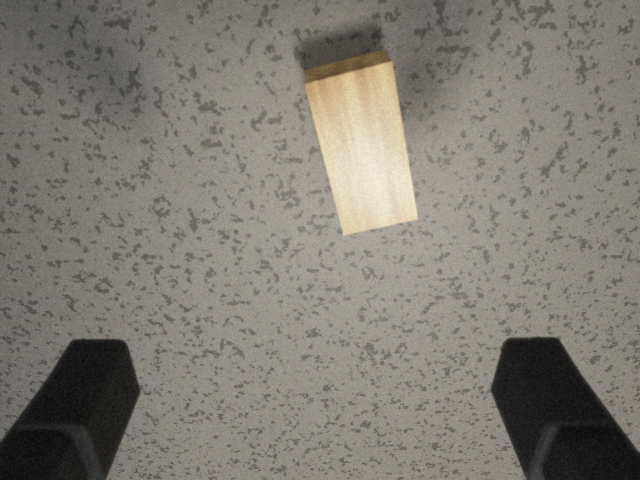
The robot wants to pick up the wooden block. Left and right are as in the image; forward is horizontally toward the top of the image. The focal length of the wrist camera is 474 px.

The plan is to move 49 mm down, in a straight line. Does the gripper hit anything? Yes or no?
No

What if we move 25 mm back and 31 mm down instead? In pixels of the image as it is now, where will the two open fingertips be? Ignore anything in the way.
(192, 347) and (439, 346)

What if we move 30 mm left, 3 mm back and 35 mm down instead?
(61, 271) and (328, 270)

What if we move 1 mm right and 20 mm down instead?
(169, 297) and (469, 296)

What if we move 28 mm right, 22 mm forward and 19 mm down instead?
(286, 210) and (628, 210)
